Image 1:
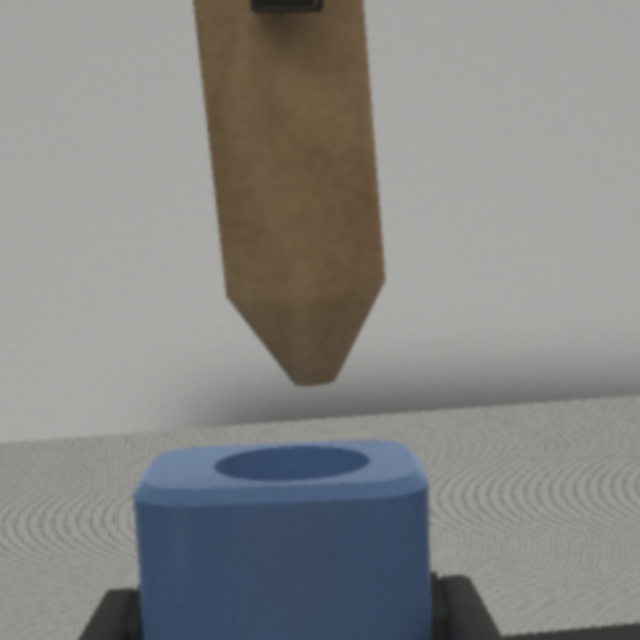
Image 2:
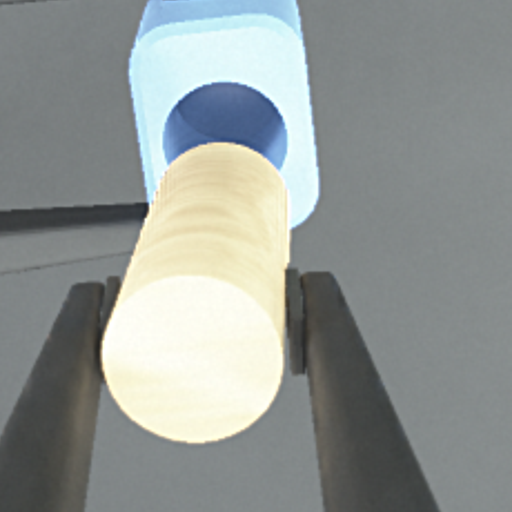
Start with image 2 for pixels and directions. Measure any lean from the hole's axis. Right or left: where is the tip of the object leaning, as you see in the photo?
right
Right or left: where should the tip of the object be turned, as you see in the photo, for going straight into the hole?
left
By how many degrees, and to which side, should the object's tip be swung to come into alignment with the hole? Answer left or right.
3 degrees, left
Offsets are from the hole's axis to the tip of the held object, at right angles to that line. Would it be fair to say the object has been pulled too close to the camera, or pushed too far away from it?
pushed
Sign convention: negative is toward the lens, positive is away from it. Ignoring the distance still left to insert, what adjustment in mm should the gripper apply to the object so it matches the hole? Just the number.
-3.5
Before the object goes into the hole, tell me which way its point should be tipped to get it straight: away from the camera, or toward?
Toward
